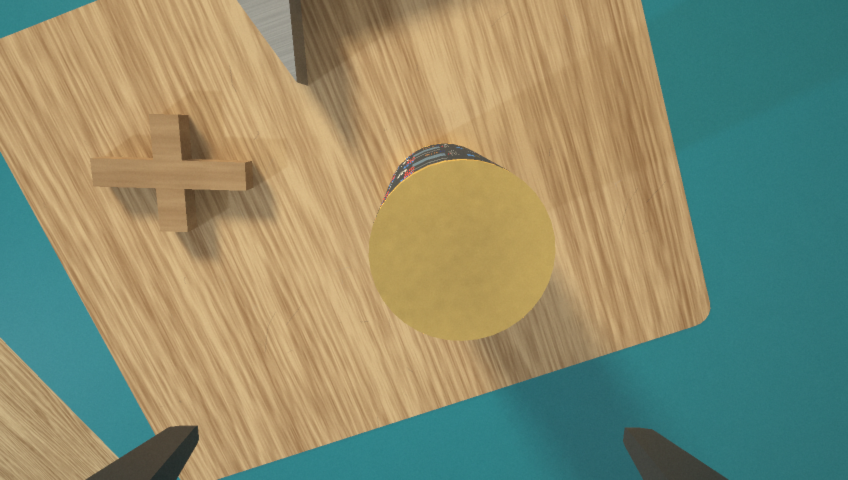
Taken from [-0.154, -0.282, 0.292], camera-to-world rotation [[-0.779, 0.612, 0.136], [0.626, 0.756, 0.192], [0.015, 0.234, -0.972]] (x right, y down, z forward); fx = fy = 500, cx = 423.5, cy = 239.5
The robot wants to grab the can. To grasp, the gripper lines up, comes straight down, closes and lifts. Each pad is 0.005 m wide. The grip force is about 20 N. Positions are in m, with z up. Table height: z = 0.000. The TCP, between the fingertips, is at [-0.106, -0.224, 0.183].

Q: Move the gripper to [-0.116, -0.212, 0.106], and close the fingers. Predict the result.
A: It slips out as the fingers close.

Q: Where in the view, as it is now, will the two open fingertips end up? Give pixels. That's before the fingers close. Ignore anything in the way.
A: [320, 320] and [583, 322]

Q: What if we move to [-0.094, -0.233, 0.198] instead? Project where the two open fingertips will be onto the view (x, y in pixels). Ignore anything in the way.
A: [100, 476] and [581, 478]

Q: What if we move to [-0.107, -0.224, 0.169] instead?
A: [223, 398] and [606, 400]

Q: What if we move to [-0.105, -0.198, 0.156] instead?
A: [293, 436] and [631, 438]

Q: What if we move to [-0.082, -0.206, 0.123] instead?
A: [255, 403] and [533, 404]

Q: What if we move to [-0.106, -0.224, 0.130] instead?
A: [263, 338] and [562, 341]

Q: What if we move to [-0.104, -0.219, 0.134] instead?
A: [264, 359] and [569, 361]
